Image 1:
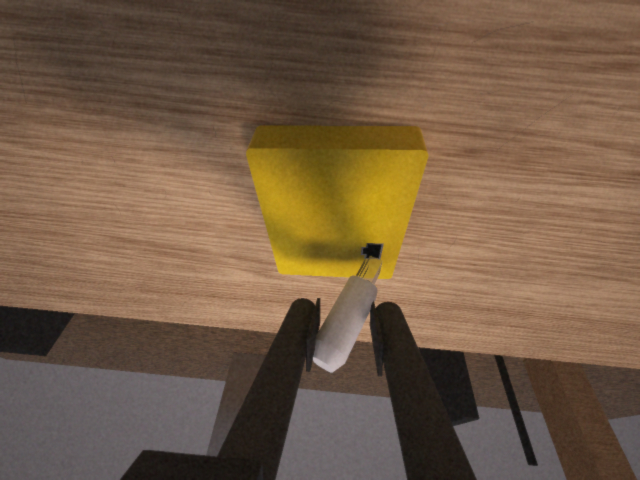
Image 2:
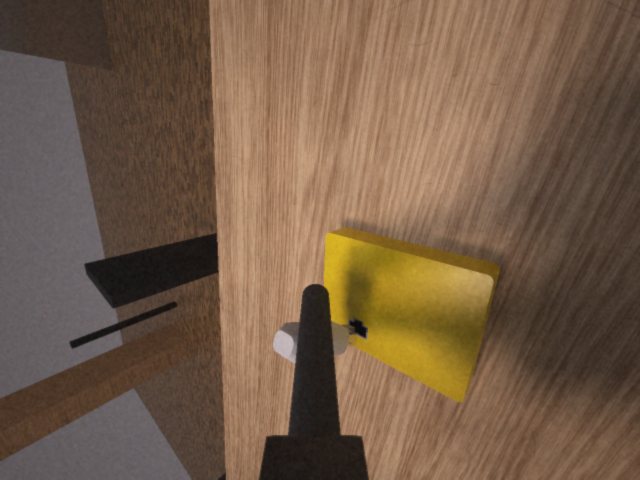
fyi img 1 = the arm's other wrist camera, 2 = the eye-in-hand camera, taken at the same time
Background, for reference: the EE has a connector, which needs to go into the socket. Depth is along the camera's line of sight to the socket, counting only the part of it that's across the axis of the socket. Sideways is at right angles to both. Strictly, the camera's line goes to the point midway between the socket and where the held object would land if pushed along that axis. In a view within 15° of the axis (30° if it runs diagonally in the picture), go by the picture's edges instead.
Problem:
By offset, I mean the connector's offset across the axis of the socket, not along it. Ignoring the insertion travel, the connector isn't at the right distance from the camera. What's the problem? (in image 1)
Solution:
It's too far from the camera.

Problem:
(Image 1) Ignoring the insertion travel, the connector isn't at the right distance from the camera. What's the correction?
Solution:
Bring it closer to the camera.

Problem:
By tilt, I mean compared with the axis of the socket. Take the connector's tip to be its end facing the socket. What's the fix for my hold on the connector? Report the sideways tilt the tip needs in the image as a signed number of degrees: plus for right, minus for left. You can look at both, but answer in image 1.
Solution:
-25°

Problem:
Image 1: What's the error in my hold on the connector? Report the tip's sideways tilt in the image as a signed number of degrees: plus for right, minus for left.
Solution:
25°

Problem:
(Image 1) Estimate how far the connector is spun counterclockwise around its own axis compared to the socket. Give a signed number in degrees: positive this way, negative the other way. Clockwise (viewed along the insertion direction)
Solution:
1

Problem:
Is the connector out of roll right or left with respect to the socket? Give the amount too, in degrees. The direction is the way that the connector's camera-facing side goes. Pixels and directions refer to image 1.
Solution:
Left, 1°

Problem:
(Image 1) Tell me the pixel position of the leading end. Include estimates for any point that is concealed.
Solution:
(375, 264)

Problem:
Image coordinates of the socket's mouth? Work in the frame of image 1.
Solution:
(373, 251)

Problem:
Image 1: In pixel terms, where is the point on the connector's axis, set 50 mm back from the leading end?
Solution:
(328, 353)

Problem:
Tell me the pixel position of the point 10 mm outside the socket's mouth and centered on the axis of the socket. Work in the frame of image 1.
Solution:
(374, 267)

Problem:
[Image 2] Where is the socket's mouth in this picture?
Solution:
(357, 329)

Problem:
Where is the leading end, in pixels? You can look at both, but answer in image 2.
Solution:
(348, 335)

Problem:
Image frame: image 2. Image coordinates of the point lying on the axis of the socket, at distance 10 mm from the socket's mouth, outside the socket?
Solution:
(348, 337)

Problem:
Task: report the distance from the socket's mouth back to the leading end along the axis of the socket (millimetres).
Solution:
7.4 mm

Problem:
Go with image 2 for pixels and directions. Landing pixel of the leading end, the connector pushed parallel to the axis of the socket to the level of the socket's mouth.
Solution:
(355, 329)

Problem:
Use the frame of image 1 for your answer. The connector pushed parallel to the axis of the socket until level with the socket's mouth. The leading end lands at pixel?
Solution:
(374, 252)
